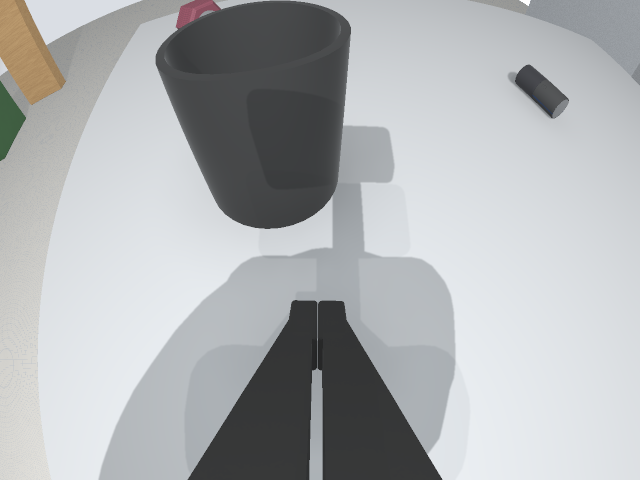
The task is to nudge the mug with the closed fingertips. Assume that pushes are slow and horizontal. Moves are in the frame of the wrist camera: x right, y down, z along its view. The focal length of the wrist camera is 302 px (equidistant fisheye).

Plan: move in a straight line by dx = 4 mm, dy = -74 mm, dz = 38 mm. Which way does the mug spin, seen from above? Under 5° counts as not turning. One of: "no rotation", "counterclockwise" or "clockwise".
counterclockwise

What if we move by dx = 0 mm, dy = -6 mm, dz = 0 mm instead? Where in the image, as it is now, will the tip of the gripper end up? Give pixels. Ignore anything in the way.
(317, 301)

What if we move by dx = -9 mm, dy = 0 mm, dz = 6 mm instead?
(296, 312)

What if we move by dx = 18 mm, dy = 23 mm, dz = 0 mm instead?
(361, 369)

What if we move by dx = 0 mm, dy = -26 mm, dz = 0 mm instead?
(317, 248)
